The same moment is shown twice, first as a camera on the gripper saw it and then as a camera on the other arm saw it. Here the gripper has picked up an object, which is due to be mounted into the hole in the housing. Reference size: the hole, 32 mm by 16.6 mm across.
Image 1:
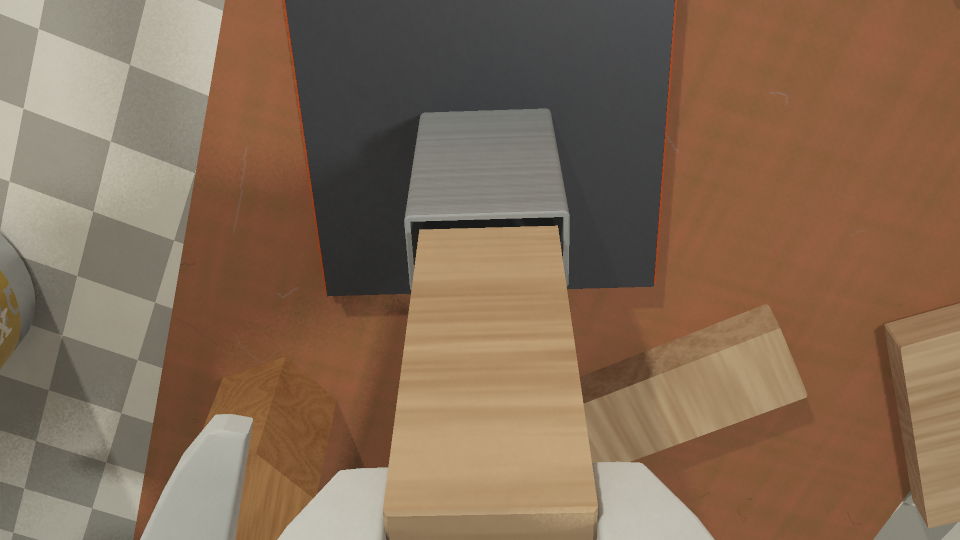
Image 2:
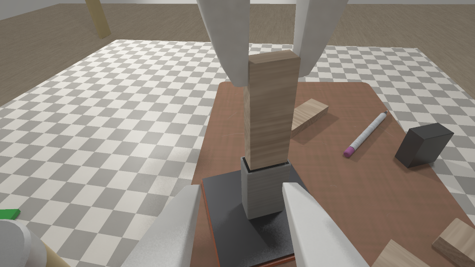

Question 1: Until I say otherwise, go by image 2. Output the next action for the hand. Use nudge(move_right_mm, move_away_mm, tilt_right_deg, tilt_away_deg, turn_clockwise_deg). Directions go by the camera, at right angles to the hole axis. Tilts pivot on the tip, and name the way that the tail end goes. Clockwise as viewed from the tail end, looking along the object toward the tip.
nudge(-0.3, -0.1, 0, 0, 0)
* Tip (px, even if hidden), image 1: [489, 254]
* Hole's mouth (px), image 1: [488, 253]
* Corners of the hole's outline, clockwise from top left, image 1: [410, 221], [563, 216], [562, 284], [415, 289]
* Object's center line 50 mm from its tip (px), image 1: [490, 404]
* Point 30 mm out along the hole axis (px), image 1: [489, 334]
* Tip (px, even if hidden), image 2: [265, 160]
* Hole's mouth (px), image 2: [265, 160]
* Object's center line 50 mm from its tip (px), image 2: [268, 104]
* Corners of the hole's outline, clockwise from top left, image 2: [242, 157], [280, 149], [289, 163], [248, 173]
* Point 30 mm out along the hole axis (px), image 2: [267, 129]
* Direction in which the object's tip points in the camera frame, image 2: [0.04, 0.77, 0.63]
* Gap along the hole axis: 0.2 mm
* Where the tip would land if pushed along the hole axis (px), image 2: [265, 160]
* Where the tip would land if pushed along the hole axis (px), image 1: [489, 253]
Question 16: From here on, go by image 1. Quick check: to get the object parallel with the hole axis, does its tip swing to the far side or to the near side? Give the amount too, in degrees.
0.0 degrees
